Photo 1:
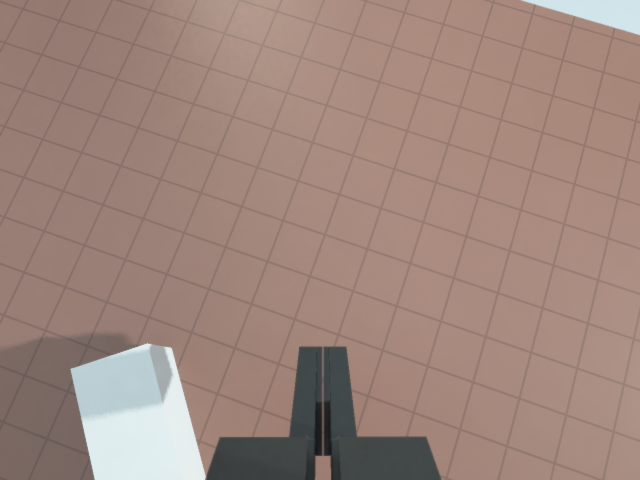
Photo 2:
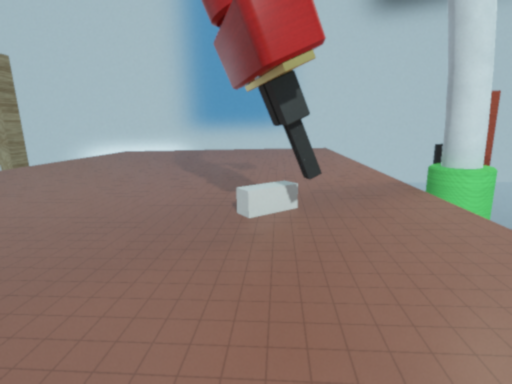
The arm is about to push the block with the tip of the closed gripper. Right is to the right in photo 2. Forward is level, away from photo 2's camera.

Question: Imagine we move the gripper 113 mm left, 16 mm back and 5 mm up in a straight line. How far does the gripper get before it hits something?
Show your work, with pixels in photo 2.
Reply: Path of the gripper's tip: (312, 175) to (181, 175)
Height above the table: 44 mm to 49 mm
Nothing is in the way.
Answer: All the way
